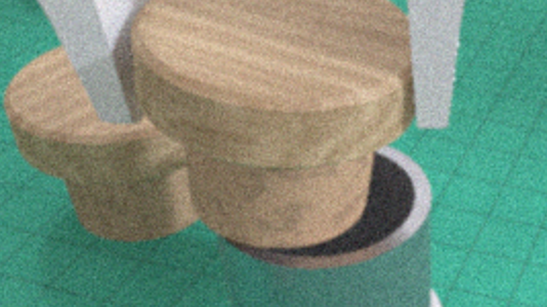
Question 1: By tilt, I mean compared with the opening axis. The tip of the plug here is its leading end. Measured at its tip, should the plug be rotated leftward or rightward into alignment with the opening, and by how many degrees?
Rightward, 6°
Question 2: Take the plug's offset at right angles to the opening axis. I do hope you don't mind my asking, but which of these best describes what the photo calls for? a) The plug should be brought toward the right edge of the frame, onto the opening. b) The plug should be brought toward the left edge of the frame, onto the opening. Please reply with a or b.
a
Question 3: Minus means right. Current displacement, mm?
5.8 mm
